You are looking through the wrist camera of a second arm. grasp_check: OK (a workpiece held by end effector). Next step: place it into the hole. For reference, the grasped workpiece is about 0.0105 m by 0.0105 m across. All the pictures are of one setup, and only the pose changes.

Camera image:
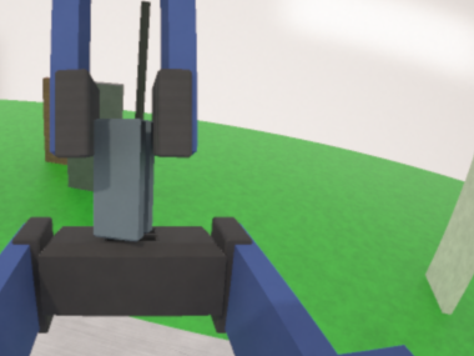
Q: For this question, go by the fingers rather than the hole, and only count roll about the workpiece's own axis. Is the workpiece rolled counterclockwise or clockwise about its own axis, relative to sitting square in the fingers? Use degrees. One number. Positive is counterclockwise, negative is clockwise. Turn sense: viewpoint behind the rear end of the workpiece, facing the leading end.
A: -20
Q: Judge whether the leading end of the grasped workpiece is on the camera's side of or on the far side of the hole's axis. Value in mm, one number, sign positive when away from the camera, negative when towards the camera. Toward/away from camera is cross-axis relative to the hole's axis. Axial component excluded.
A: -5
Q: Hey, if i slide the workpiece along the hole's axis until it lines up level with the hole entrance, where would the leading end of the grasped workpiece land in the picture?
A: (123, 239)

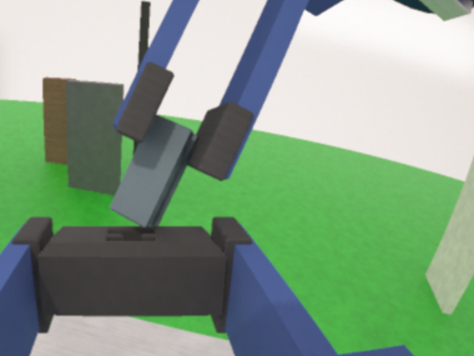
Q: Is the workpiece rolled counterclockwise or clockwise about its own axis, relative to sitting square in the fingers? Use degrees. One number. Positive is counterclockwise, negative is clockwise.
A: -24
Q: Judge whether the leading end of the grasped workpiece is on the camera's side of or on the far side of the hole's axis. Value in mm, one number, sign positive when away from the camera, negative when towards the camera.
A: 5
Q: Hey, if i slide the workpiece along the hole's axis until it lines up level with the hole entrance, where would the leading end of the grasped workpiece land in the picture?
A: (134, 229)

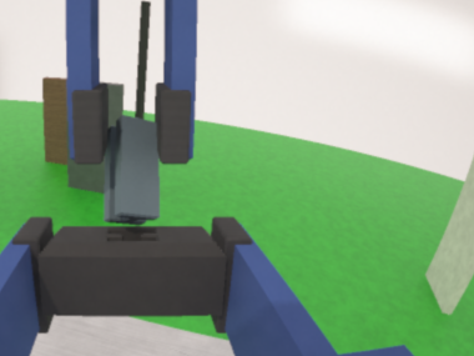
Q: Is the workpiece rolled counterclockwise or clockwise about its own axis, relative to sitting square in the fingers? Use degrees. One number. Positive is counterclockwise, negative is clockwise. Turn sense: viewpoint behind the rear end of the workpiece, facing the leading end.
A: 26
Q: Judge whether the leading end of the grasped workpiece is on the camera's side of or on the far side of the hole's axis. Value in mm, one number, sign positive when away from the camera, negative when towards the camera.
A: 3
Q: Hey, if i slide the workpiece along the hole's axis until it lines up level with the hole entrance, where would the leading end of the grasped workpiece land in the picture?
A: (131, 231)

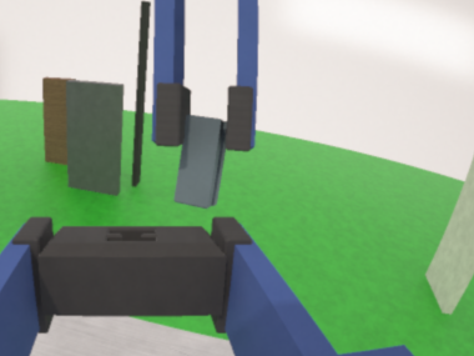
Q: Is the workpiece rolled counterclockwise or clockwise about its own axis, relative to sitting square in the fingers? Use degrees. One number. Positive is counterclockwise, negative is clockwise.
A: -13
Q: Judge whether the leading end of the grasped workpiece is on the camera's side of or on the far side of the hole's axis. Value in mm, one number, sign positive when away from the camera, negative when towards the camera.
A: 25
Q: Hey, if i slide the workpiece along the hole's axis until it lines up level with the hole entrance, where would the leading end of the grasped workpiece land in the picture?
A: (195, 215)

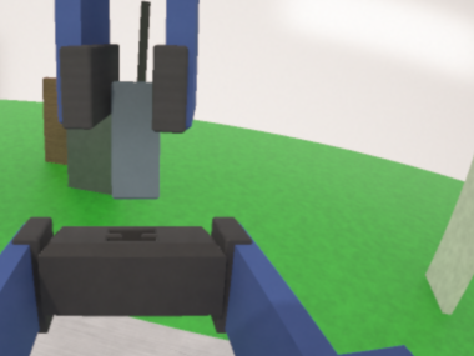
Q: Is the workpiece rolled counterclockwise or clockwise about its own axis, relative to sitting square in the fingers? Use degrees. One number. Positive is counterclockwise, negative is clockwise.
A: 11
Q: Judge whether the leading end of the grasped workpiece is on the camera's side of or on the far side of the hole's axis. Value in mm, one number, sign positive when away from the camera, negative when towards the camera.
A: -2
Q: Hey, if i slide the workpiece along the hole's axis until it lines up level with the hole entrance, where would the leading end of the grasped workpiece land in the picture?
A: (135, 236)

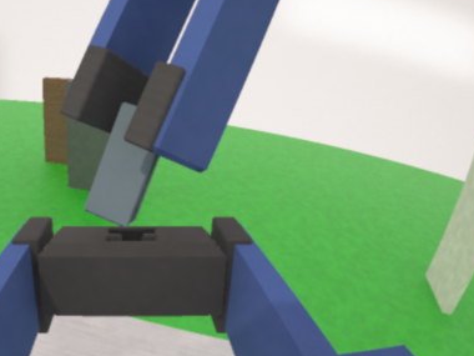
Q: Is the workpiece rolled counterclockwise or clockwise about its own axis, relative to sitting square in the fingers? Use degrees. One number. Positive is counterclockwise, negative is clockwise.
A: 24
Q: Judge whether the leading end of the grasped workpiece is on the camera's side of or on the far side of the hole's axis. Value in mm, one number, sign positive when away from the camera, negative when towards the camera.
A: -2
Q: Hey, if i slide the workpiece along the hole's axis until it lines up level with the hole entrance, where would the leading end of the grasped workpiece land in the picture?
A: (110, 236)

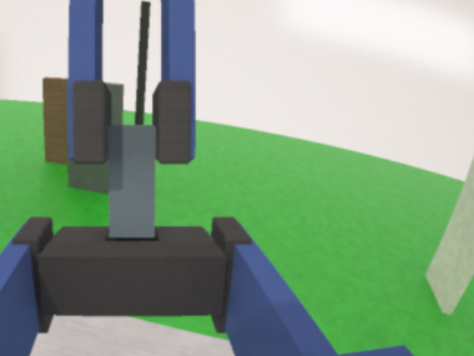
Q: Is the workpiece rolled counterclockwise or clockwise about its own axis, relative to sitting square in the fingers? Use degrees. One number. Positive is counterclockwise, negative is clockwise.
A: 0
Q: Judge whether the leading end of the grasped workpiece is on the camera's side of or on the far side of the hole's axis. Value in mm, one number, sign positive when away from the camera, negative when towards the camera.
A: 0
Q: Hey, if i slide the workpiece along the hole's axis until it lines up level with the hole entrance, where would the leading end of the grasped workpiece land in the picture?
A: (131, 234)
